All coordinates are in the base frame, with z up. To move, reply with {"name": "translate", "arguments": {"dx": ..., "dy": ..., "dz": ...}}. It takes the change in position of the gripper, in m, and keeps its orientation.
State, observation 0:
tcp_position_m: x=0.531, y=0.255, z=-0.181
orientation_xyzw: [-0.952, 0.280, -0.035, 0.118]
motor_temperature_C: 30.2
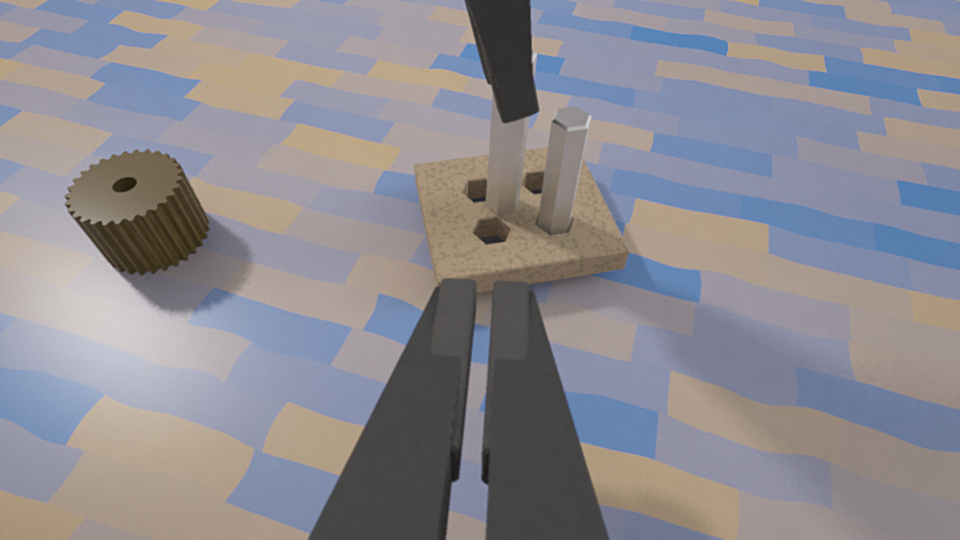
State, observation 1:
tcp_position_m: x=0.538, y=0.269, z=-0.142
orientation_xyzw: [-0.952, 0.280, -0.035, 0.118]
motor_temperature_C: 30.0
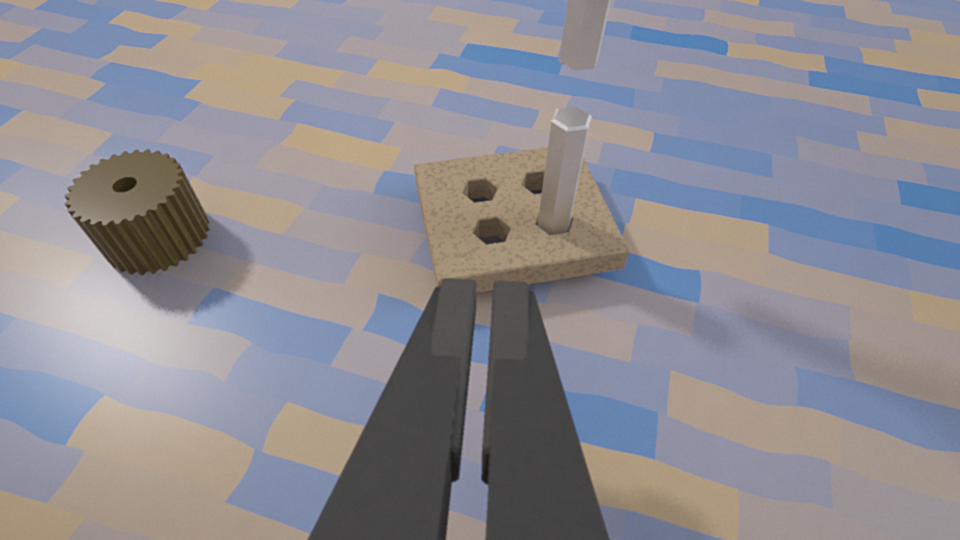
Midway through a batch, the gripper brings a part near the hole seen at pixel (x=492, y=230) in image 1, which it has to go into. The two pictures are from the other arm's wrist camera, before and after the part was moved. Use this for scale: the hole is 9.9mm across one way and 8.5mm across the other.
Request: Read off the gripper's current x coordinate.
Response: 0.538 m
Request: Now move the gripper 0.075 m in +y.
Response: {"name": "translate", "arguments": {"dx": 0.000, "dy": 0.075, "dz": 0.000}}
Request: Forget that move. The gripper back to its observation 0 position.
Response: {"name": "translate", "arguments": {"dx": -0.007, "dy": -0.014, "dz": -0.039}}
